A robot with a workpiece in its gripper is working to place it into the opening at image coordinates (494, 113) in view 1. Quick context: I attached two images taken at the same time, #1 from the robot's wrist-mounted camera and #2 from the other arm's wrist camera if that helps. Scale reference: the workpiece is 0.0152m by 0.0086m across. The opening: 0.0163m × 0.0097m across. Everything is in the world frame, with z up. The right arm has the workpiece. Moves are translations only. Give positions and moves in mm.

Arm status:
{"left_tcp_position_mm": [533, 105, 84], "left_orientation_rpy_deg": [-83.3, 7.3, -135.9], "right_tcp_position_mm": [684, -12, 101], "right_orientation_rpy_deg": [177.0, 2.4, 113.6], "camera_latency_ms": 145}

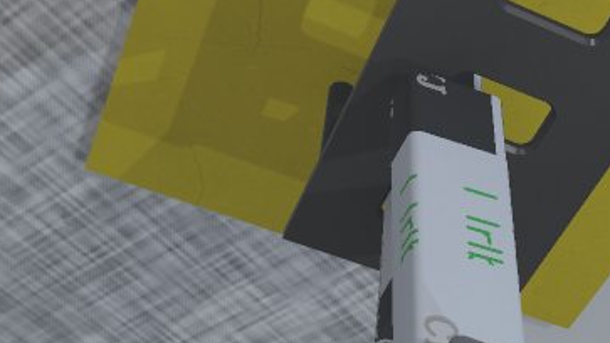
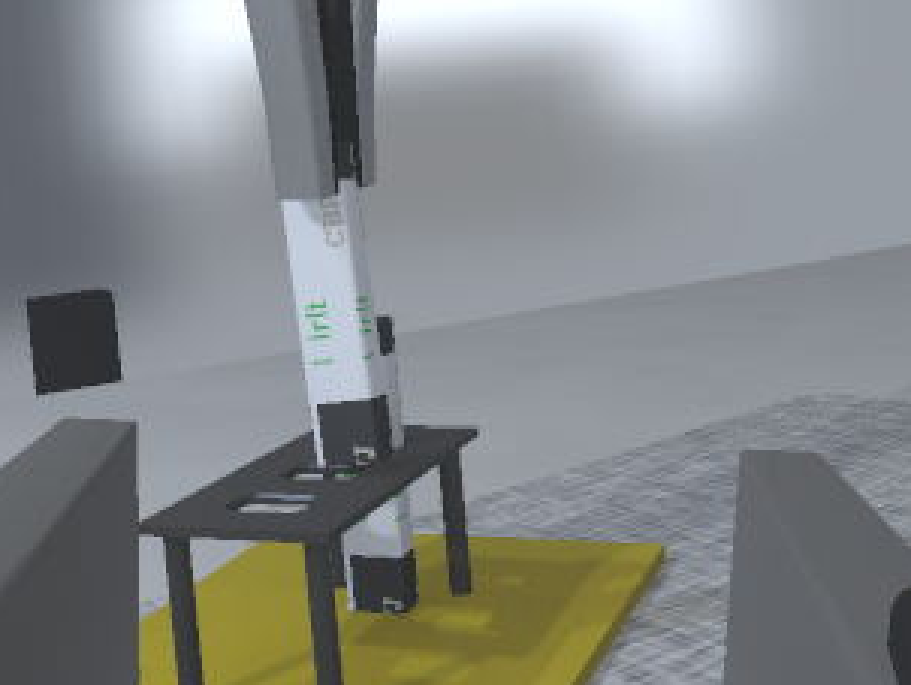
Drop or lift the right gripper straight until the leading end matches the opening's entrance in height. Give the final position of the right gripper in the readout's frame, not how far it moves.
[684, -12, 99]
